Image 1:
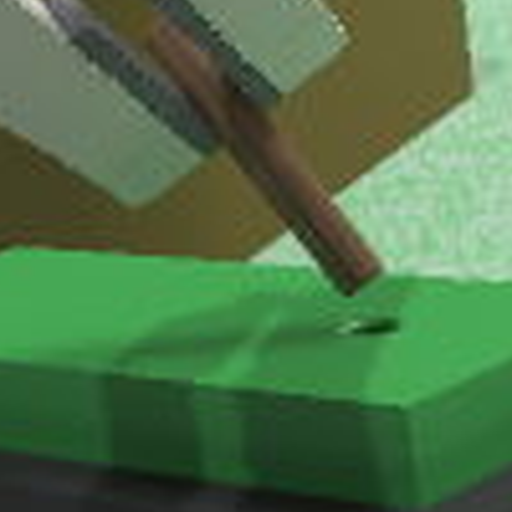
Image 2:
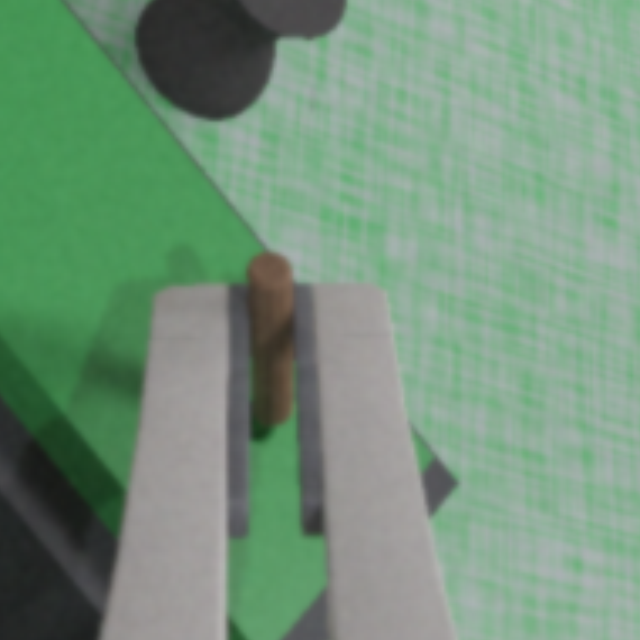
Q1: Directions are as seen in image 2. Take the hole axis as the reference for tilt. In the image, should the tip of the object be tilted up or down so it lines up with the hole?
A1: up
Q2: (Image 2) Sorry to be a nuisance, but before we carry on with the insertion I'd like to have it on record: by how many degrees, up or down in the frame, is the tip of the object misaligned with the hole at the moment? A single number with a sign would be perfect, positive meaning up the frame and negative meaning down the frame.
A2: -25°
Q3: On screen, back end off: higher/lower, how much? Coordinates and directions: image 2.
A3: Higher, 25°
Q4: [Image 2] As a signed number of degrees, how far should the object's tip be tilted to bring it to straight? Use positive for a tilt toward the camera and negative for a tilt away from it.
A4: +22°
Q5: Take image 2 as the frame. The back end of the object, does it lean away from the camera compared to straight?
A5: No
